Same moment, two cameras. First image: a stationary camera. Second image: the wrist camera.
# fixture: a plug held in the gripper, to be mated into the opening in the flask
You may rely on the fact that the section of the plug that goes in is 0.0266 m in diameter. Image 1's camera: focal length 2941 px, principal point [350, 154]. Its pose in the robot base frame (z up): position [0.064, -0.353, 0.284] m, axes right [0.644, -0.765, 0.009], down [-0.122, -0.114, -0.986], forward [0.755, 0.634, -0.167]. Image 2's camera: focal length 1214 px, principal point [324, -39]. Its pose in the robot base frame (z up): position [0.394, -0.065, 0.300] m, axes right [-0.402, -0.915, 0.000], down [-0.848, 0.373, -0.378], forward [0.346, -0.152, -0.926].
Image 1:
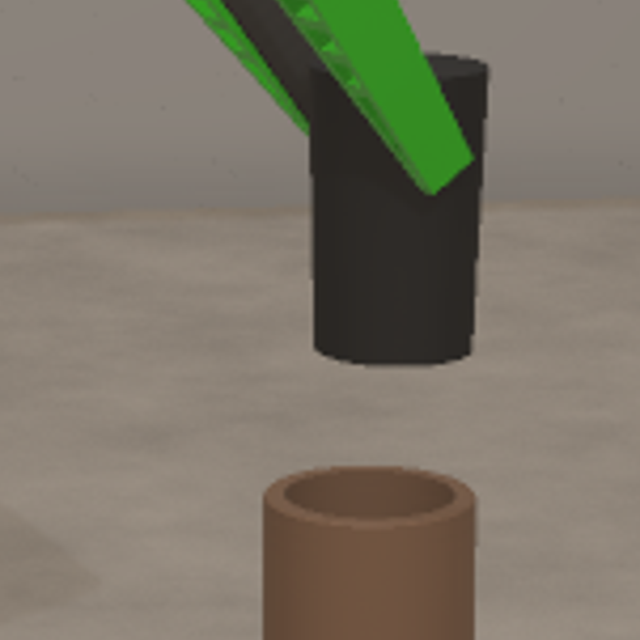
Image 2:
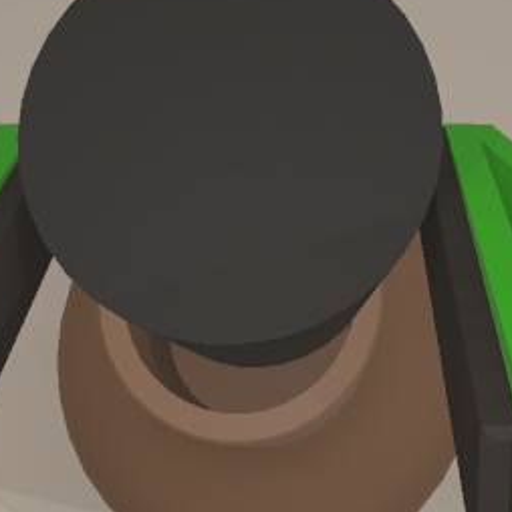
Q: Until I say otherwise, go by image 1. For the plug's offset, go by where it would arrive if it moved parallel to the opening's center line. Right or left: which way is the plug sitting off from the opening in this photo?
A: right
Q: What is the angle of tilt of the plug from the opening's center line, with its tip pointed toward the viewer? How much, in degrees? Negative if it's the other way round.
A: -0.8
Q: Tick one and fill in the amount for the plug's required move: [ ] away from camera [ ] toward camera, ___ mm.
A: Away from camera, 1.7 mm
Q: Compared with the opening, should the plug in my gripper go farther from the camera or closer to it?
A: It should go farther from the camera.
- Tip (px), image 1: [393, 347]
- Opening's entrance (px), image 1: [369, 493]
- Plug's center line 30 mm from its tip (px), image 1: [396, 160]
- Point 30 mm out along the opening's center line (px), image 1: [371, 310]
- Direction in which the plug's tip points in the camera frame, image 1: [-0.02, 0.98, 0.18]
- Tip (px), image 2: [256, 237]
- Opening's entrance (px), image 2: [240, 290]
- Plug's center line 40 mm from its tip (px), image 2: [235, 142]
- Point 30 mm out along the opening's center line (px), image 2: [220, 251]
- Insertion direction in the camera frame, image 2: [0.00, 0.38, 0.93]
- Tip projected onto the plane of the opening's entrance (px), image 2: [266, 271]
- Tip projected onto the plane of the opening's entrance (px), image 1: [391, 496]
